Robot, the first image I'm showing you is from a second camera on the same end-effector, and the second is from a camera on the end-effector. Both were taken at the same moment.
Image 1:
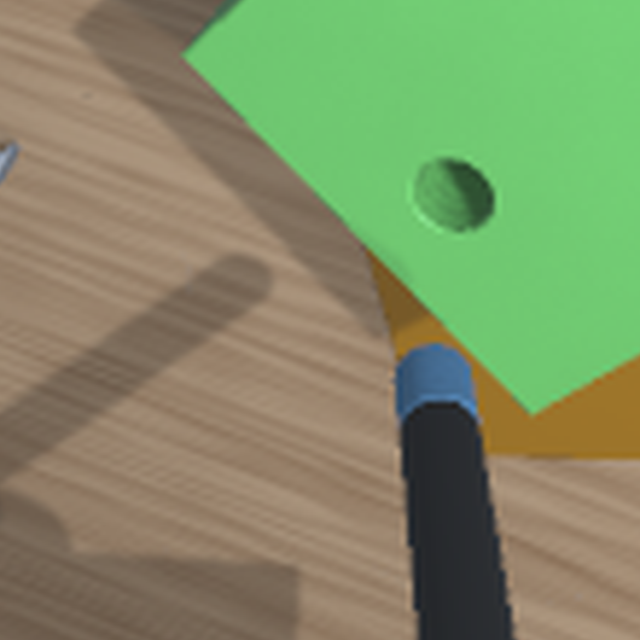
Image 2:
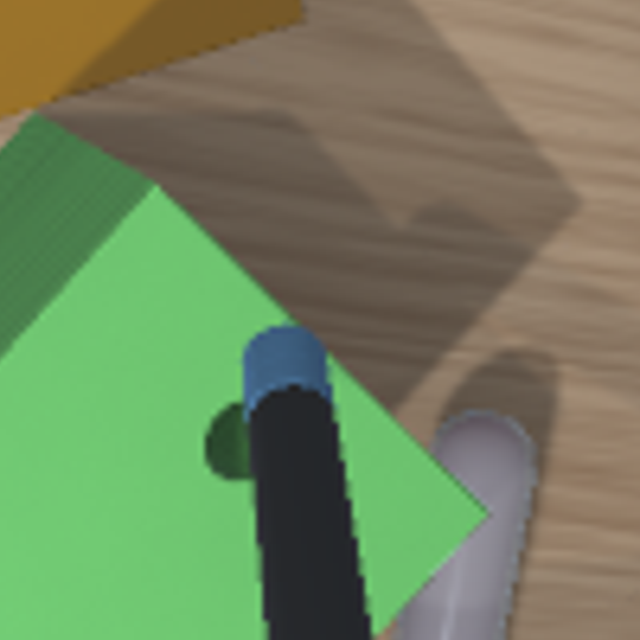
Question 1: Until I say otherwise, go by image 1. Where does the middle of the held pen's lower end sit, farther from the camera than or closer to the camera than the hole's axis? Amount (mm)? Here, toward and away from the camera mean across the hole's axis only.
Farther, 13.3 mm
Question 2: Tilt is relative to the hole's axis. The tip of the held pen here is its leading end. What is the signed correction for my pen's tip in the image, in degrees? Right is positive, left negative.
14°
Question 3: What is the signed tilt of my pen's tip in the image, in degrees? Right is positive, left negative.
-14°
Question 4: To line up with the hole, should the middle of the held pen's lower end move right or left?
Left
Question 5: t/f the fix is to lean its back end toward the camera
false
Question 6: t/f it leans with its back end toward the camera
true
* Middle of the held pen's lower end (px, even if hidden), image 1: (432,374)
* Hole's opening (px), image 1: (451,197)
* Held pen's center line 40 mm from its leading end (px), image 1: (456,562)
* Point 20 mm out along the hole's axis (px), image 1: (401,292)
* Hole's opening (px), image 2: (245,441)
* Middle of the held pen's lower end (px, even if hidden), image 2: (283,357)
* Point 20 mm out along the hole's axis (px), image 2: (316,499)
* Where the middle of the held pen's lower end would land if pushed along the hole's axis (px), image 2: (230,321)
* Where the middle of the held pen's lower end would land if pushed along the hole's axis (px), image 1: (466,302)
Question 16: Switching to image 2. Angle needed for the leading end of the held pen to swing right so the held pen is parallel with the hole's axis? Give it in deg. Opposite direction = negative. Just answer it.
-20
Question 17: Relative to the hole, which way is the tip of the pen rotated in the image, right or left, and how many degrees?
Right, 20 degrees
